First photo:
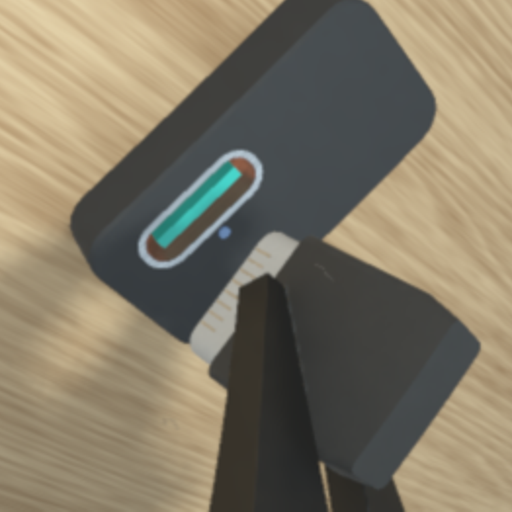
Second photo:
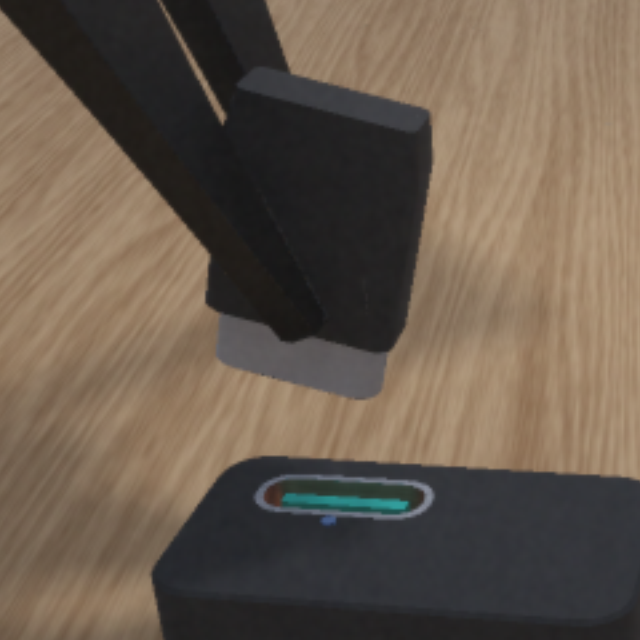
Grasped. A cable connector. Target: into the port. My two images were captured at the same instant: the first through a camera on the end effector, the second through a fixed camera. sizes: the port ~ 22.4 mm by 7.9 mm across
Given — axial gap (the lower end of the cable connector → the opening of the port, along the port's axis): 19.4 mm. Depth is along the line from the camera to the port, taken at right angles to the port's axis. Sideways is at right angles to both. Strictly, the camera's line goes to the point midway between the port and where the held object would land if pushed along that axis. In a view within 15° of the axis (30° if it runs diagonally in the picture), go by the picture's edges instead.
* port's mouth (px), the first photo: [201, 210]
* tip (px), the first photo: [241, 295]
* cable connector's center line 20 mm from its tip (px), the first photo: [329, 350]
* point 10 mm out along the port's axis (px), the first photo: [226, 242]
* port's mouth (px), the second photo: [344, 496]
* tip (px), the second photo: [299, 371]
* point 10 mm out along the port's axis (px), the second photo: [336, 431]
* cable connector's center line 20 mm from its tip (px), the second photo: [317, 230]
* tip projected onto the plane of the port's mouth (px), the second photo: [316, 499]
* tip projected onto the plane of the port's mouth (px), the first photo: [190, 229]
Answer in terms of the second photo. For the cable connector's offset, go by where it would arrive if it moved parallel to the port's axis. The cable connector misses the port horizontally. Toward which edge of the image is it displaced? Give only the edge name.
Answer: left
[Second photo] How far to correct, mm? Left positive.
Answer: -3.7 mm
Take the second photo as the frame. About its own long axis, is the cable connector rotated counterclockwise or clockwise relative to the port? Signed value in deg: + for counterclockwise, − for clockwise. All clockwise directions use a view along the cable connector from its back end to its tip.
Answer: +1
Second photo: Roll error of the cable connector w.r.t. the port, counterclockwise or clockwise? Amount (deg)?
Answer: 1° counterclockwise
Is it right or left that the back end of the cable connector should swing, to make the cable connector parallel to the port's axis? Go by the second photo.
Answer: left
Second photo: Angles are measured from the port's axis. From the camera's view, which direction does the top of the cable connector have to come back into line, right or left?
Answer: Left
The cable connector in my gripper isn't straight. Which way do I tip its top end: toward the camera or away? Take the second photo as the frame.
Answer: Away from the camera.
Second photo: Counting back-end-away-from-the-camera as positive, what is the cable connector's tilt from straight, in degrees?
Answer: -5 degrees
